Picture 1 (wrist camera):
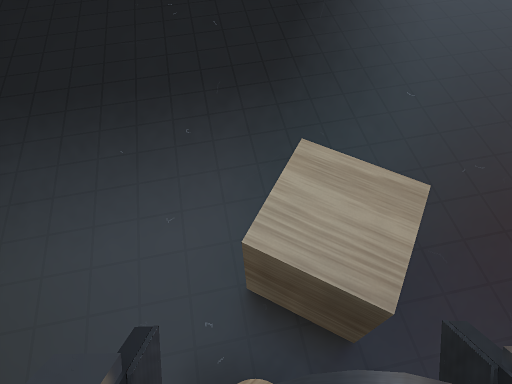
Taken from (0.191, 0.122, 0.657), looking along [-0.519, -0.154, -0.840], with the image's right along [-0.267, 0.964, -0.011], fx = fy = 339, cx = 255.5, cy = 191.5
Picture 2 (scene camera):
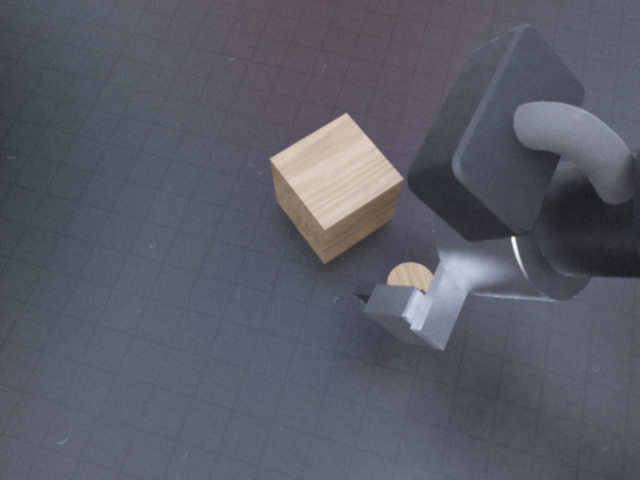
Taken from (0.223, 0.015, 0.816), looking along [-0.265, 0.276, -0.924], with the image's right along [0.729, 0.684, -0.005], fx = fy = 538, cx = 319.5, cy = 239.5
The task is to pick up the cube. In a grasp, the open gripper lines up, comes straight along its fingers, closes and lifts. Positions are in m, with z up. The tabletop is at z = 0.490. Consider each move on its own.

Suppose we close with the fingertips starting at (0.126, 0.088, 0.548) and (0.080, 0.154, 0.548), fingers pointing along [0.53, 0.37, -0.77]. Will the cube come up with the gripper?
No

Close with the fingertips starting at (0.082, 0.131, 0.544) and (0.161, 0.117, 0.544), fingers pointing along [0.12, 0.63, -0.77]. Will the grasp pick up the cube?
Yes.

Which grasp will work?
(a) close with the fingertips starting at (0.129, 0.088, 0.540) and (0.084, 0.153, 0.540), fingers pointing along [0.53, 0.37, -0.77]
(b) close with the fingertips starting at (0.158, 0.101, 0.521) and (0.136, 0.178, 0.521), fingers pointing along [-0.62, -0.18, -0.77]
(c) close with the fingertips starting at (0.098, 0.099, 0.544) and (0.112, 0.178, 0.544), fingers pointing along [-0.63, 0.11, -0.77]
(c)
